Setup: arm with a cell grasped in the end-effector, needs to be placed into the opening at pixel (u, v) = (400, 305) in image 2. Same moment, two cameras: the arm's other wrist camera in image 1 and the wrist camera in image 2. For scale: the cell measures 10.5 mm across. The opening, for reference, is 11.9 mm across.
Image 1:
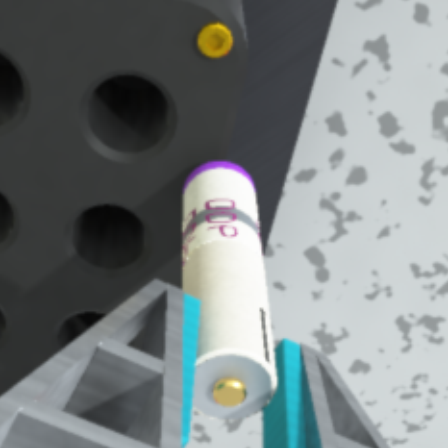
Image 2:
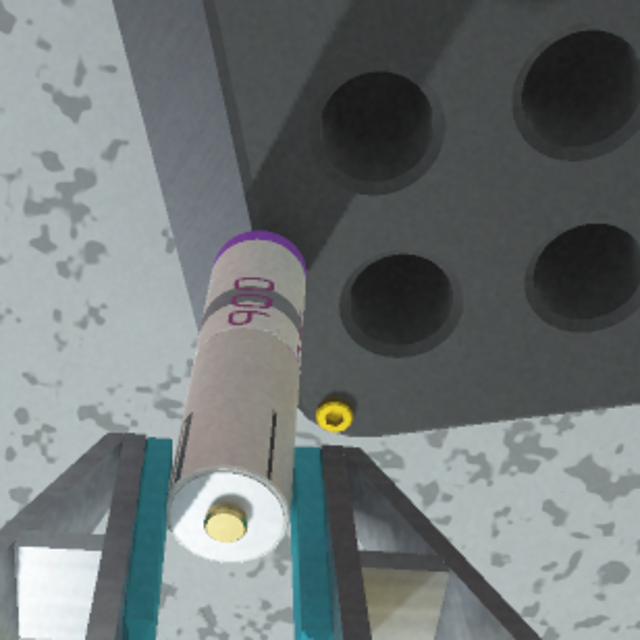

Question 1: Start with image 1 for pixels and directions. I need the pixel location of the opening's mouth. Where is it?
(128, 118)
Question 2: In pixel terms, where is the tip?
(218, 192)
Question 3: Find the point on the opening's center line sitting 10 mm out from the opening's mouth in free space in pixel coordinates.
(124, 150)
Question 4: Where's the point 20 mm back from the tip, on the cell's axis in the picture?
(222, 267)
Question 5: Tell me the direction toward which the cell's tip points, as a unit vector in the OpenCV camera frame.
[-0.01, -0.63, 0.78]
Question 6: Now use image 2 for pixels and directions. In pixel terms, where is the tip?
(259, 272)
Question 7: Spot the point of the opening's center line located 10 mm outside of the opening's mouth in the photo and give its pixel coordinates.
(403, 350)
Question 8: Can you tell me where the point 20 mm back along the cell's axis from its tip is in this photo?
(246, 366)
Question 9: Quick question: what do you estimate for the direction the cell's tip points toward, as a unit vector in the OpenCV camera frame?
[0.11, -0.61, 0.78]
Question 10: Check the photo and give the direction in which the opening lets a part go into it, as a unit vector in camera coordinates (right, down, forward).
[0.11, -0.61, 0.78]
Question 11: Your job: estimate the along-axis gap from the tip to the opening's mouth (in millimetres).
2.1
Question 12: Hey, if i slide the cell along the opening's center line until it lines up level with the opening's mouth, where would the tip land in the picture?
(260, 263)
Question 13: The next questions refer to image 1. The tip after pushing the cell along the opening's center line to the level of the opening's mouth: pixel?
(218, 185)
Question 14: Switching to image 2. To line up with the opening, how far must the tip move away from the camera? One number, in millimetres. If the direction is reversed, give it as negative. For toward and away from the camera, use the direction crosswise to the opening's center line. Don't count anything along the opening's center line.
5.2
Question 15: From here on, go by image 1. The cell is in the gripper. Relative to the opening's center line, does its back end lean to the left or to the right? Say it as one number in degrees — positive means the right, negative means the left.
0
